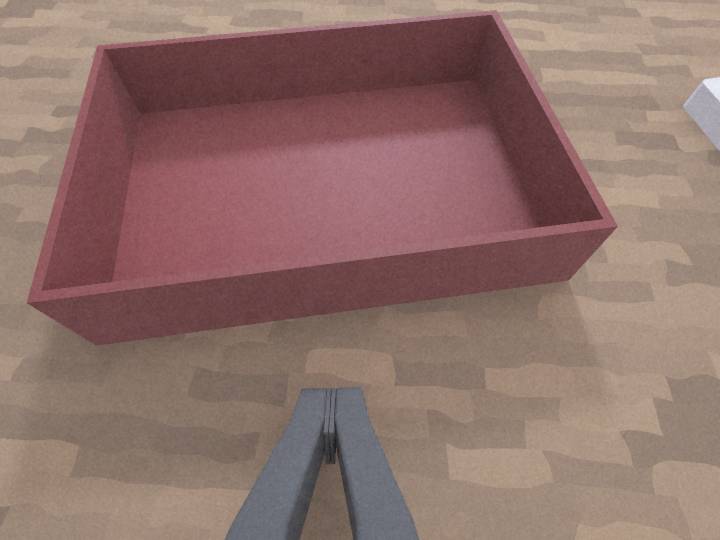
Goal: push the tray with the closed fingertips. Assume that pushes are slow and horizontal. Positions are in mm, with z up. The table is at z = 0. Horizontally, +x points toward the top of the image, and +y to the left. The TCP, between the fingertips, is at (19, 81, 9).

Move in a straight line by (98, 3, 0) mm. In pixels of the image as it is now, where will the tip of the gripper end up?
(332, 198)

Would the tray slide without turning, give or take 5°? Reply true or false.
true

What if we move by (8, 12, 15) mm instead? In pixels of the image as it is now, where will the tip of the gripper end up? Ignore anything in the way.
(296, 370)
